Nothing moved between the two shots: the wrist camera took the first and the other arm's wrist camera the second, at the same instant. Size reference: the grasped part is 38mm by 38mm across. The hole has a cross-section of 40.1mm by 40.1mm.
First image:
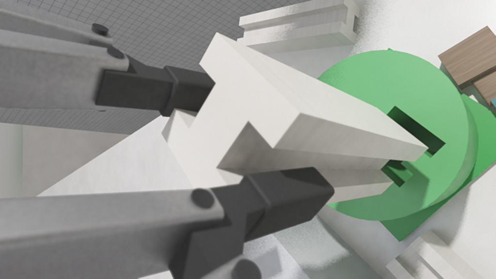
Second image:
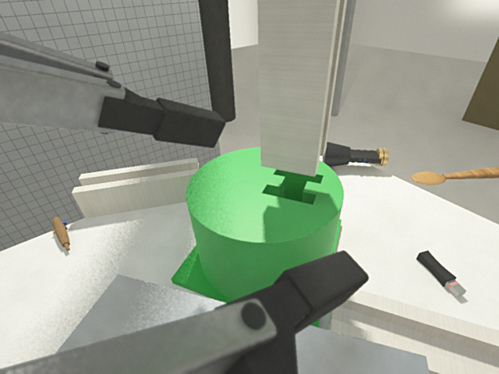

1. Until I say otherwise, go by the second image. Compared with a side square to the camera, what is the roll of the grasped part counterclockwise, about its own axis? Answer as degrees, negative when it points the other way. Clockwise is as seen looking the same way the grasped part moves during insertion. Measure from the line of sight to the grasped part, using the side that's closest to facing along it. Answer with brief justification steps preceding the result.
Across its tip, its midline runs from (269,153) to (320,162)
Square to the camera, that would run from (268,156) to (321,158)
So it's rolled about 14° clockwise
So: -14
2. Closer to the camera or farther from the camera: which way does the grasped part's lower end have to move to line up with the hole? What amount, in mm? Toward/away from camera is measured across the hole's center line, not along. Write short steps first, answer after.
The second image: tip at (294,157), hole at (293,184)
The first image: tip at (379,150), hole at (397,145)
Let g be the gap along the axis, d the offset away from the second image's camera, and s the offset to the right in the second image
s ≈ -0.7 mm
In the second image it looks 19.2 mm out along the axis: 0.81 g + 0.59 d = 19.2
In the first image it looks 5.0 mm across the axis (down is positive): -0.97 d + 0.26 s = 5.0
Solving: g = 27.6 mm, d = -5.3 mm
So: farther, 5.3 mm
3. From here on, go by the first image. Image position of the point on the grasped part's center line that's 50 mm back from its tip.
(346,145)
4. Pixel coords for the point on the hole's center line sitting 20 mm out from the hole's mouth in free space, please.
(388,144)
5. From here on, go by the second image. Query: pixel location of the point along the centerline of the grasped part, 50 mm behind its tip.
(299,87)
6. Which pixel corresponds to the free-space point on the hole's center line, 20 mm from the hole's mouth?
(295,162)
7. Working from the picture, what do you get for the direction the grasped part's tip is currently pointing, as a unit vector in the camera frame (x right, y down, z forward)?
[0.04, 0.80, 0.60]
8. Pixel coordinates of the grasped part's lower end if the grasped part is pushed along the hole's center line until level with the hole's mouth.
(292,187)
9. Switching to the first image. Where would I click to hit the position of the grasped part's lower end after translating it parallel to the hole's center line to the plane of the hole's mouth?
(392,152)
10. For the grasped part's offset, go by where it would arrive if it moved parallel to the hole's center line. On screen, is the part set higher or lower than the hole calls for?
lower
